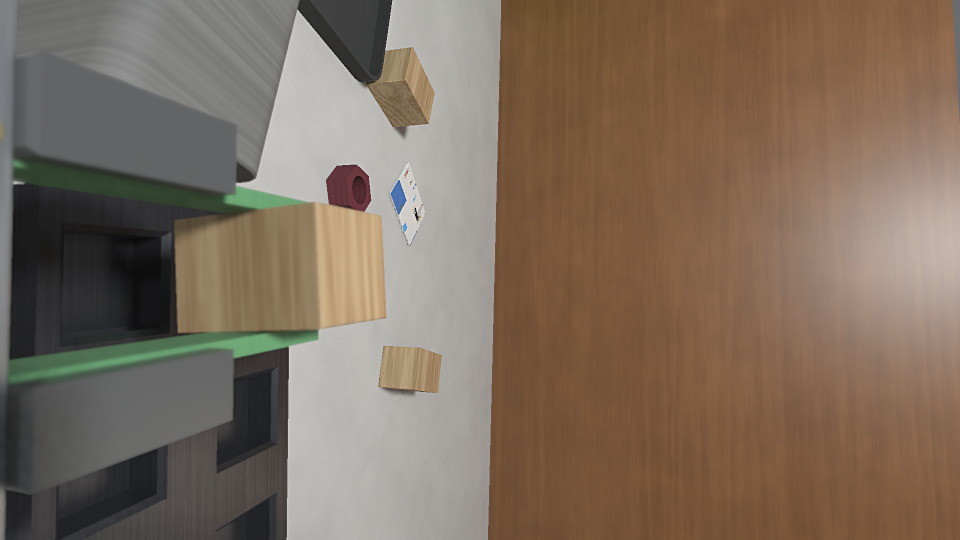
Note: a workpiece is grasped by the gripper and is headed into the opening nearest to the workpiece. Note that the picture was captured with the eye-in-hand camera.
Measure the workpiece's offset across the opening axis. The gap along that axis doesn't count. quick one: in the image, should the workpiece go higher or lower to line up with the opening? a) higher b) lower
b

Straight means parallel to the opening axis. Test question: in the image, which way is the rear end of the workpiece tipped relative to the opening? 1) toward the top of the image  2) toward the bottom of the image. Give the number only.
1

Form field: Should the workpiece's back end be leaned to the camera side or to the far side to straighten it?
The back end should be leaned 3.2° to the far side.

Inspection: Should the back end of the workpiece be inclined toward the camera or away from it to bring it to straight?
The back end should be inclined 3.2° away from the camera.
